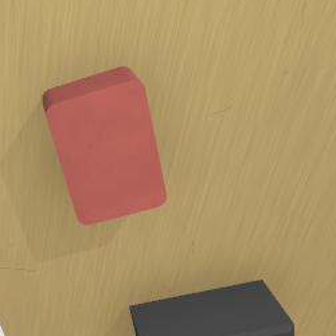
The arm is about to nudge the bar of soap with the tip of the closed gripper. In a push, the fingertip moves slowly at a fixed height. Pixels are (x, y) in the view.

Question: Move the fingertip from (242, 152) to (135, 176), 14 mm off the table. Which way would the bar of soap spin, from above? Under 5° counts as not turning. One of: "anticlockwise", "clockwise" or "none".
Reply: clockwise

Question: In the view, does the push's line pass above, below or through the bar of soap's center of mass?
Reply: Below it

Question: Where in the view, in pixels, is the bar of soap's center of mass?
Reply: (104, 148)
